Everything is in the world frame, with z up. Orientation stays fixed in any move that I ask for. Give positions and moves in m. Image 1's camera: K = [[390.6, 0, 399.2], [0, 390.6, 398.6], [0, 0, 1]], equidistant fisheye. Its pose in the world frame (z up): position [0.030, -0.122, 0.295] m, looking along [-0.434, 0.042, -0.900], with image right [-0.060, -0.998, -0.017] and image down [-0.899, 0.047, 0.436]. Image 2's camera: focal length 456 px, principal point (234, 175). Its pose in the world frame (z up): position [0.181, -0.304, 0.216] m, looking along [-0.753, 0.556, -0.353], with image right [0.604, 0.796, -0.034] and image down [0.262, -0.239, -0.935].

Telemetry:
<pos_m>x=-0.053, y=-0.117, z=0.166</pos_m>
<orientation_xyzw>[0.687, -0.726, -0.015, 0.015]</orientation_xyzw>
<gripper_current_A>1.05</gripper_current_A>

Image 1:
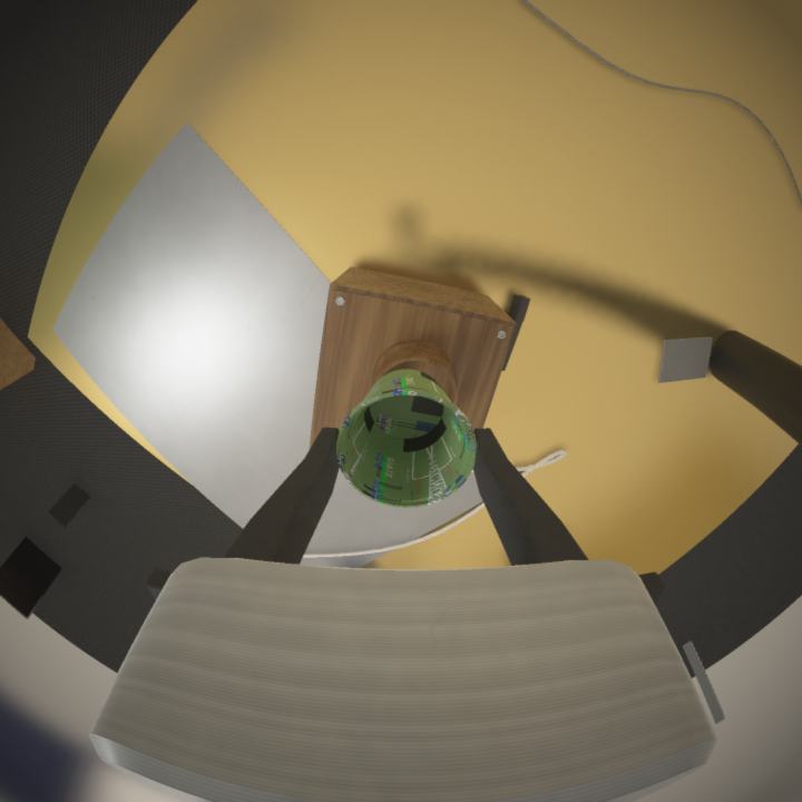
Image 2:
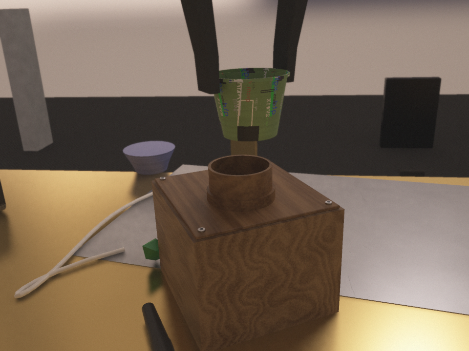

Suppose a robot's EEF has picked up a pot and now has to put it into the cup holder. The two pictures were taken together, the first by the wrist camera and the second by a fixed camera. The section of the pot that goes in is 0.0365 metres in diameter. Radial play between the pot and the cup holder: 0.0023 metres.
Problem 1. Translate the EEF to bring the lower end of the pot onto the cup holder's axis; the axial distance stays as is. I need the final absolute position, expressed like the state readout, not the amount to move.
x=-0.060, y=-0.121, z=0.166
